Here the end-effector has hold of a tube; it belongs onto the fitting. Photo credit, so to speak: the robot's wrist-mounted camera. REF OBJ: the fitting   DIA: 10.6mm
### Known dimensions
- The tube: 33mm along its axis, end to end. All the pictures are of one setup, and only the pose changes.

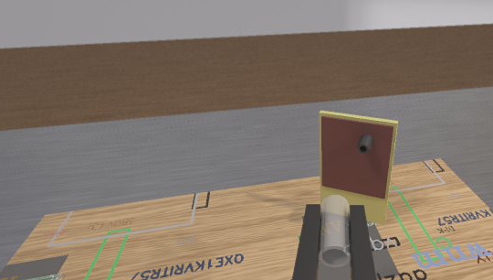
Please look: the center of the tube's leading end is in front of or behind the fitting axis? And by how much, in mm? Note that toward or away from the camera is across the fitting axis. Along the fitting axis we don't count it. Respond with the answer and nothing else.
in front, 7 mm
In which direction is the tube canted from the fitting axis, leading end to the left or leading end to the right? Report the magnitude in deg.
left, 16°
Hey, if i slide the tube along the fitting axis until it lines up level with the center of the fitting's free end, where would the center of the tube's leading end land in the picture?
x=363, y=140
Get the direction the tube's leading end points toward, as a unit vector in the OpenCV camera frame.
[0.04, -0.52, 0.85]

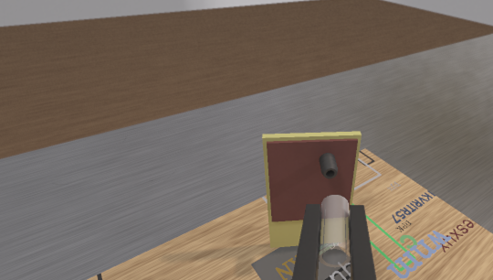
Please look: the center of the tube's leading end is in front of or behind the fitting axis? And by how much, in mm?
behind, 1 mm
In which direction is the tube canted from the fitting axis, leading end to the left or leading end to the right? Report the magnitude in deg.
right, 9°
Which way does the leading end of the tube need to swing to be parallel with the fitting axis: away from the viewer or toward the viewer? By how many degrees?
toward, 4°
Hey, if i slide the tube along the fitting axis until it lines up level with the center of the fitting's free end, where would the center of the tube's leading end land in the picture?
x=328, y=175
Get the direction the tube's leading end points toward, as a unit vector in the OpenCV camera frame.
[0.04, -0.52, 0.85]

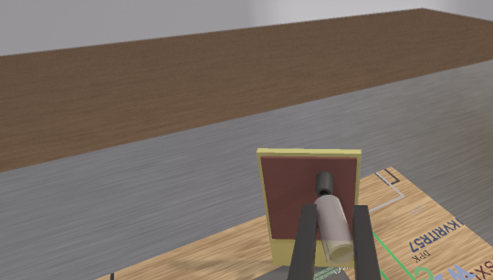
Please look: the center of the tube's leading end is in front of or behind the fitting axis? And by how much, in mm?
0 mm
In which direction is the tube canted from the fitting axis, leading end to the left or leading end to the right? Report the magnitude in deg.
left, 14°
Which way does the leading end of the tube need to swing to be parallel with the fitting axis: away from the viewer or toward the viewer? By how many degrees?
toward, 1°
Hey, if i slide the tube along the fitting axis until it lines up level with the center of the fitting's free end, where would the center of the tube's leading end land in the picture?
x=326, y=194
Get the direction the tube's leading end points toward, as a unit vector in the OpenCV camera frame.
[-0.20, -0.50, 0.84]

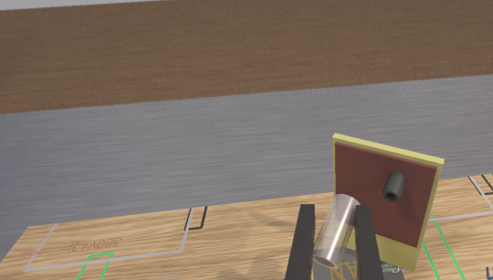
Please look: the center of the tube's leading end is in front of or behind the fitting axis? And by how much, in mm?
behind, 7 mm
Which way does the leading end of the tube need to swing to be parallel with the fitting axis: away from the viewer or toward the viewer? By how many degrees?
away, 14°
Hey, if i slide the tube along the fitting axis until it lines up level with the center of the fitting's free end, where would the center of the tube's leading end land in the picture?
x=354, y=189
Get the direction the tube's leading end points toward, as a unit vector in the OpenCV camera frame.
[0.39, -0.74, 0.55]

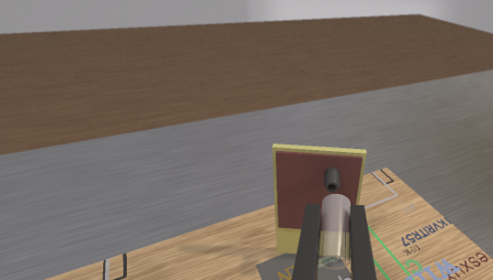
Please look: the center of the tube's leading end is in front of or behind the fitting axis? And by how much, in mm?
in front, 12 mm
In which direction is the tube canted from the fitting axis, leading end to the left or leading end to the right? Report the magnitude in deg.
right, 2°
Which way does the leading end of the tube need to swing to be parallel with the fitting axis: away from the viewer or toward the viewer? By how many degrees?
away, 12°
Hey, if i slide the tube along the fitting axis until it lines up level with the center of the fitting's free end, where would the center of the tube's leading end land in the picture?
x=336, y=172
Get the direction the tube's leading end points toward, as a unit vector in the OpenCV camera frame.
[0.07, -0.69, 0.72]

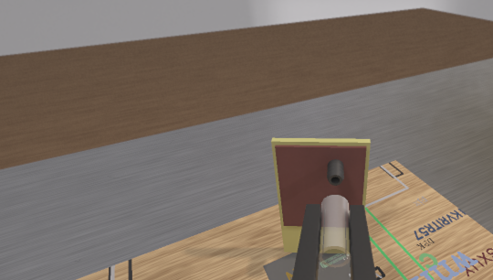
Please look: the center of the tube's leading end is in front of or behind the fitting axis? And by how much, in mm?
0 mm
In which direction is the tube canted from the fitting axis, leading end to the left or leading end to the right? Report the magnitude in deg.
0°
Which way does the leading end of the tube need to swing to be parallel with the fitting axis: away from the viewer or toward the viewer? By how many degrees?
0°
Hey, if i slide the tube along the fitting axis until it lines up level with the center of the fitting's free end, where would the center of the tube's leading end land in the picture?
x=335, y=180
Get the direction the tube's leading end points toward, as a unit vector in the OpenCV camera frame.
[0.04, -0.52, 0.85]

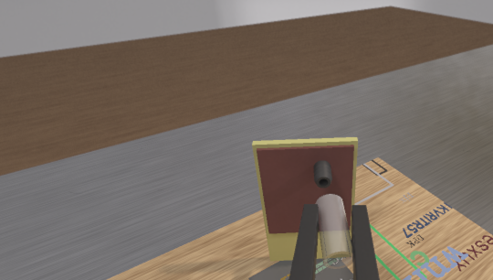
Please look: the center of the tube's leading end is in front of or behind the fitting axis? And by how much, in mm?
behind, 5 mm
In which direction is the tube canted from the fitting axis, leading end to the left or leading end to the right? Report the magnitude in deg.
left, 4°
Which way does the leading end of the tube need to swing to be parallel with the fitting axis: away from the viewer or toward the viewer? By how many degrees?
away, 8°
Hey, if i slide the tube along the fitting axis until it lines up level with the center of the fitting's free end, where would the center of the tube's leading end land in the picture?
x=327, y=188
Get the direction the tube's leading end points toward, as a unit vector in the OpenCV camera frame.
[-0.13, -0.62, 0.77]

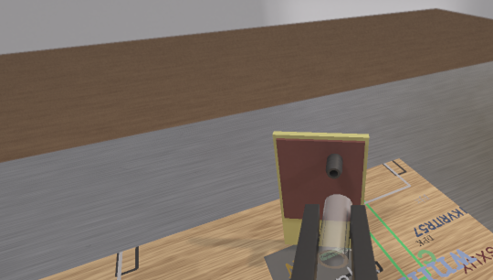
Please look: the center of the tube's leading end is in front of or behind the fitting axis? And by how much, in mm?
0 mm
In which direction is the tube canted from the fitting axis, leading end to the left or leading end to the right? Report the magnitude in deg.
right, 2°
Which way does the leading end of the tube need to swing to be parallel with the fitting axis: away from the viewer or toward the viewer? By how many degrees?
away, 5°
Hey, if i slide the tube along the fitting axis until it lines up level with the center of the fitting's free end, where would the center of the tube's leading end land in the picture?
x=340, y=173
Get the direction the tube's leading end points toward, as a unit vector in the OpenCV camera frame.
[0.12, -0.60, 0.79]
